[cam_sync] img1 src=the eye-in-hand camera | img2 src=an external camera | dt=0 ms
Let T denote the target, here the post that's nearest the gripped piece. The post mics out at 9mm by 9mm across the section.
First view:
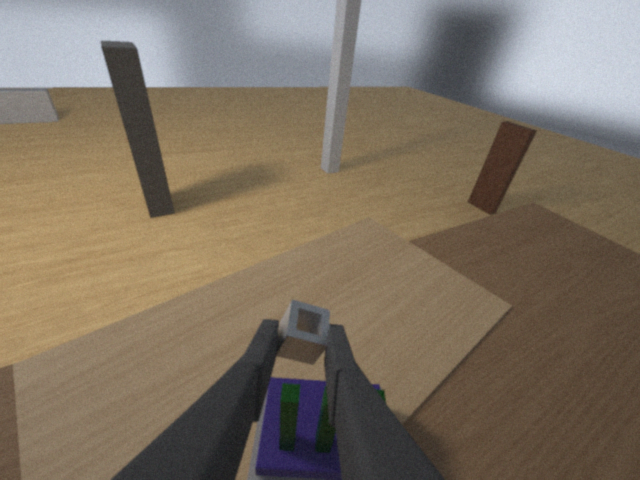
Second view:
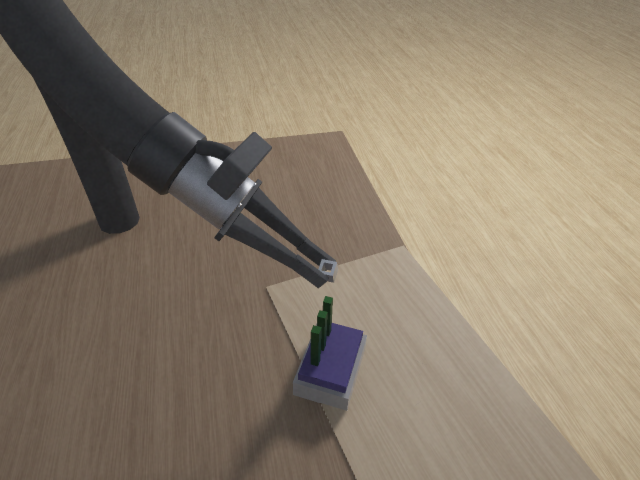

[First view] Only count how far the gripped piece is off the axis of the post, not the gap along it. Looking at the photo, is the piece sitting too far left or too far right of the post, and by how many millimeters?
Too far right, 1.1 mm

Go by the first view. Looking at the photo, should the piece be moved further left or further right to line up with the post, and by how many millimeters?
Further left, 1.1 mm

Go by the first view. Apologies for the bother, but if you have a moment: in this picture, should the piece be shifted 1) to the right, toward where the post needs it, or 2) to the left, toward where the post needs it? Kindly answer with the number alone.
2

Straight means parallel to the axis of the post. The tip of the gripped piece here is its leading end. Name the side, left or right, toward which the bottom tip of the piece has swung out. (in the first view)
left

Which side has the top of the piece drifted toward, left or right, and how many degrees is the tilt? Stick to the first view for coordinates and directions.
Right, 17°

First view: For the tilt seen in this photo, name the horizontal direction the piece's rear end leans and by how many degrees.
Right, 17°

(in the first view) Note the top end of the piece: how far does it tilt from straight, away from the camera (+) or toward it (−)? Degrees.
-4°

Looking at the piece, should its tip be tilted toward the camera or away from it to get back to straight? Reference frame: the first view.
toward
